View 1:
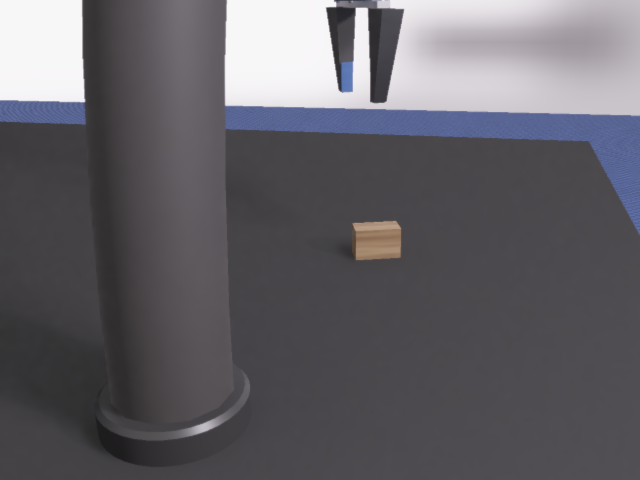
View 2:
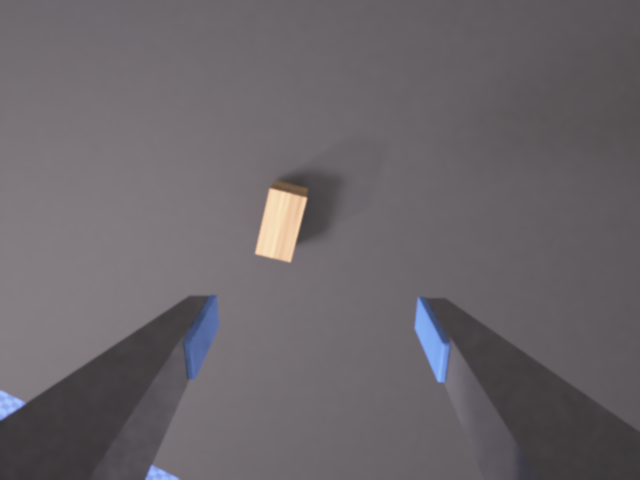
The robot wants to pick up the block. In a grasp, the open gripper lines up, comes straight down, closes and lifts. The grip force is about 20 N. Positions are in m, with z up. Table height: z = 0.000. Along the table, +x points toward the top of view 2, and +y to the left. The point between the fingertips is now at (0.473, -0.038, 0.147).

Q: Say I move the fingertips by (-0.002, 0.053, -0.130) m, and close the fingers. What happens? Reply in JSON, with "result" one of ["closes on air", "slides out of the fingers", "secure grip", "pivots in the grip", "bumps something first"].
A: {"result": "bumps something first"}
